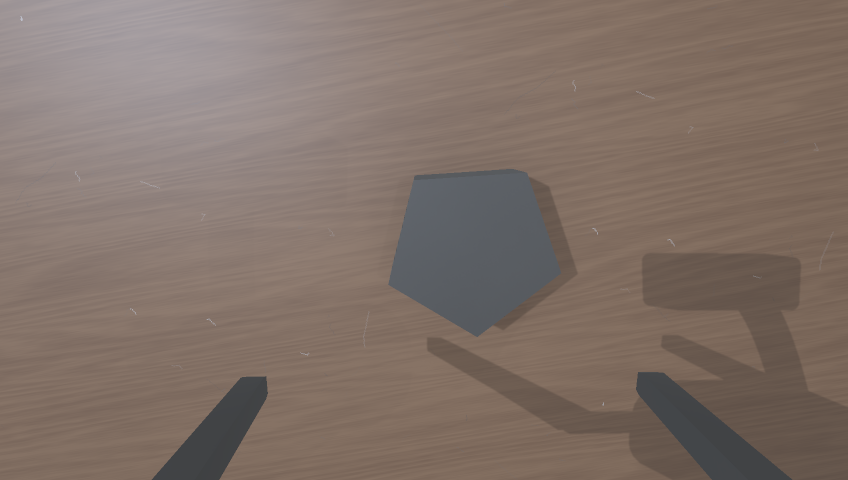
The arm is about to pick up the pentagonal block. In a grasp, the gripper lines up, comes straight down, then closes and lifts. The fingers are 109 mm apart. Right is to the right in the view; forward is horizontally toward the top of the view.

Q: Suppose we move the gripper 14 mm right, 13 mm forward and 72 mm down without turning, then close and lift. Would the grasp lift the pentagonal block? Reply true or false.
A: true
